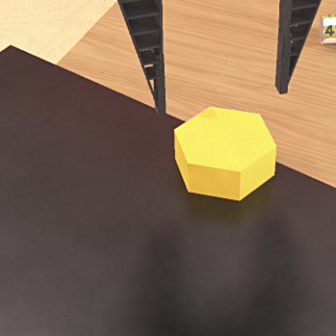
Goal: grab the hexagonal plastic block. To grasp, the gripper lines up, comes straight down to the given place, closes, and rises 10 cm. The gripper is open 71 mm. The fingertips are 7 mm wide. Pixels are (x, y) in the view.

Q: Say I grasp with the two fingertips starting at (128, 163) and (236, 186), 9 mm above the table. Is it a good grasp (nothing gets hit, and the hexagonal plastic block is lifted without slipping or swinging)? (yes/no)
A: no
